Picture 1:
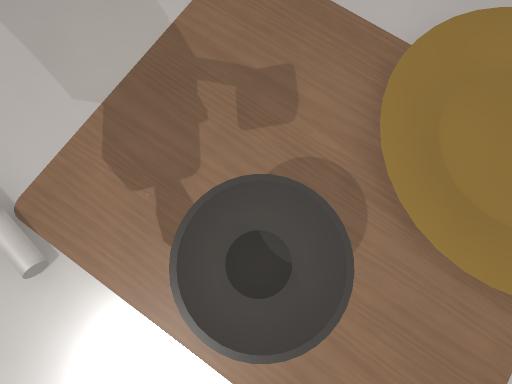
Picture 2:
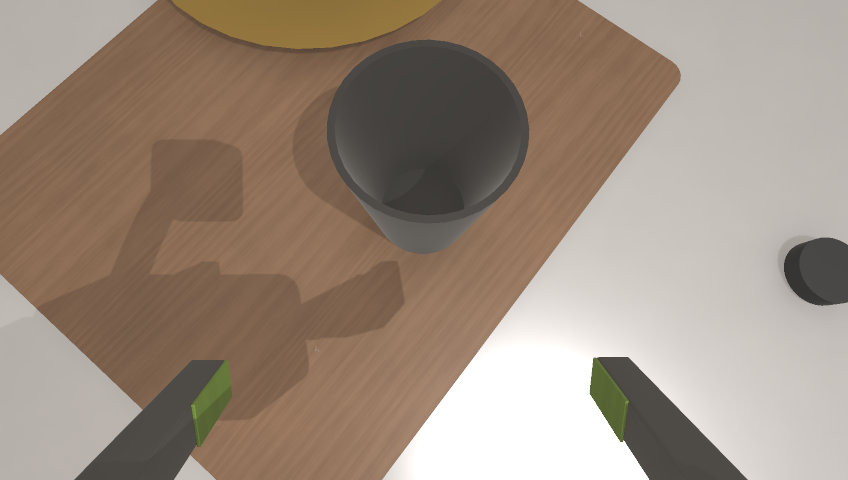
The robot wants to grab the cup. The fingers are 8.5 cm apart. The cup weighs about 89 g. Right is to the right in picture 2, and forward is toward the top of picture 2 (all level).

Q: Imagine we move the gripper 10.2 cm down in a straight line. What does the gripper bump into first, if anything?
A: Nothing
